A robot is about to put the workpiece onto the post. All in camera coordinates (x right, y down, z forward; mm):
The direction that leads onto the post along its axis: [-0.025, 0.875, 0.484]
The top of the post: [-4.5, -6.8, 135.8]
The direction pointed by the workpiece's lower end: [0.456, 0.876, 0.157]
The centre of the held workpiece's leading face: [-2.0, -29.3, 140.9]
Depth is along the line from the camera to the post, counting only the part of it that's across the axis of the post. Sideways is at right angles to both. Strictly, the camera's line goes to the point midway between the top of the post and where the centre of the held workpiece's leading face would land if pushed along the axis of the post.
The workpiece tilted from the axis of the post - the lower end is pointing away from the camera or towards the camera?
Towards
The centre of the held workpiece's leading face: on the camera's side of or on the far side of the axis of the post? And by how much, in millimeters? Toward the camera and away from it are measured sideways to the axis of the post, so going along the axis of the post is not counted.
Far side, 15.4 mm
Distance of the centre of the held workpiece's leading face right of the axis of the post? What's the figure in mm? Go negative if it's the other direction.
+2.4
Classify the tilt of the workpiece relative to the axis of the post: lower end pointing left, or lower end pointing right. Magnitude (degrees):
Right, 28.2 degrees
